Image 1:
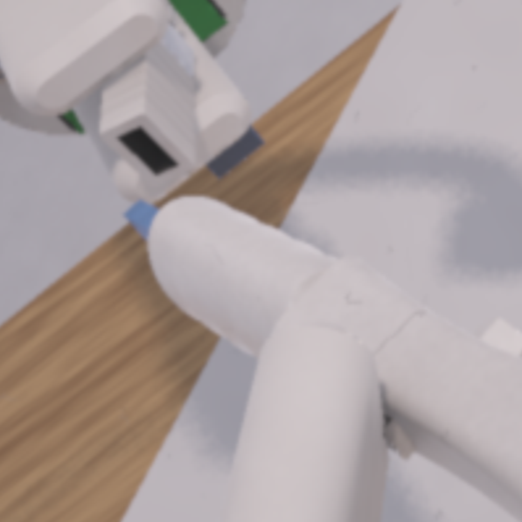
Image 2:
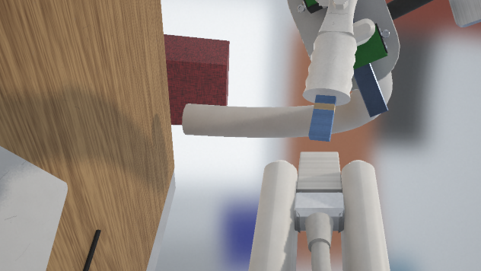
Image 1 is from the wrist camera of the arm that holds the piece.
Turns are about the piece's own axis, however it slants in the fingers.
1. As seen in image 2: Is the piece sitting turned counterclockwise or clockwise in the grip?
Clockwise
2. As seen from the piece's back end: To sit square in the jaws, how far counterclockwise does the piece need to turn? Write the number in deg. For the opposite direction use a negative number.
-36
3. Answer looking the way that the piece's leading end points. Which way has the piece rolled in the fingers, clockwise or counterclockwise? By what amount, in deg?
36° counterclockwise
